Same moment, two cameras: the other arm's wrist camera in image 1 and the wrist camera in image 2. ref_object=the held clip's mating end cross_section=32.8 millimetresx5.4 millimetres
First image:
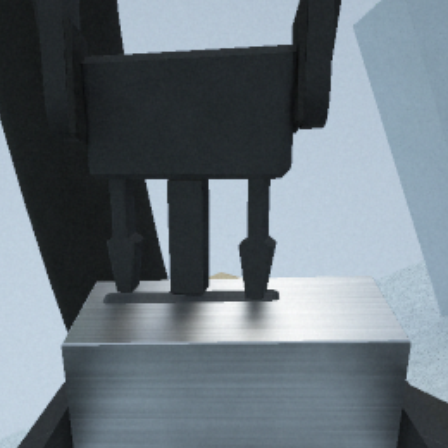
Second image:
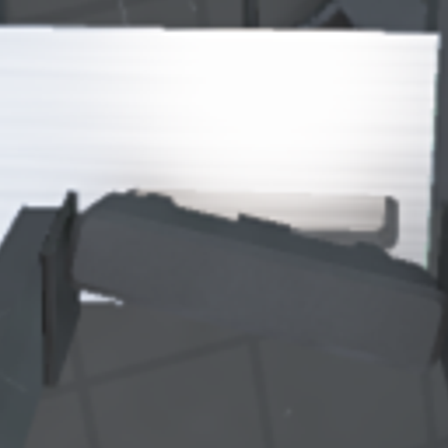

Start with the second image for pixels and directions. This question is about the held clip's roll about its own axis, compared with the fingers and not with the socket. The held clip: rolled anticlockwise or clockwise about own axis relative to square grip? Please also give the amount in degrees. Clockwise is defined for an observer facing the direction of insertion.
Clockwise, 11.6 degrees
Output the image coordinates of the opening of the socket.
[259, 219]
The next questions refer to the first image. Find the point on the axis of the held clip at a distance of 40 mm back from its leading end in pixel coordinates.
[185, 66]
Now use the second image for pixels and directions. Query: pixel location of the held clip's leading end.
[259, 239]
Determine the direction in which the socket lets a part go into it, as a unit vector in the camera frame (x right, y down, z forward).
[0.13, -0.13, 0.98]
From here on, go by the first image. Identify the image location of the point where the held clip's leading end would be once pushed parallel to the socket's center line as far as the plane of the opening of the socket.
[190, 292]
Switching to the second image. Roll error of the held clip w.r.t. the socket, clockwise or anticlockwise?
Clockwise
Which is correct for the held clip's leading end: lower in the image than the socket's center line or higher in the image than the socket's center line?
Lower
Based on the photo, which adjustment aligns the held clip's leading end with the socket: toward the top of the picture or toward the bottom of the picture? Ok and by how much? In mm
Up, 2.5 mm
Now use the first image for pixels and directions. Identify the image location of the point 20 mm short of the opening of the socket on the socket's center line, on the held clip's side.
[187, 191]
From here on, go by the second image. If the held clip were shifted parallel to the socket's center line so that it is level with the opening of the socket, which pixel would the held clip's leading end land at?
[259, 238]
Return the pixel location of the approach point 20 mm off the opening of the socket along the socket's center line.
[257, 237]
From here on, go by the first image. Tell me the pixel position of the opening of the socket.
[190, 296]
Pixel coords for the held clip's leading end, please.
[190, 291]
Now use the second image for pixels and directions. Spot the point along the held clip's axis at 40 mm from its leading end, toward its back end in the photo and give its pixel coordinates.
[254, 287]
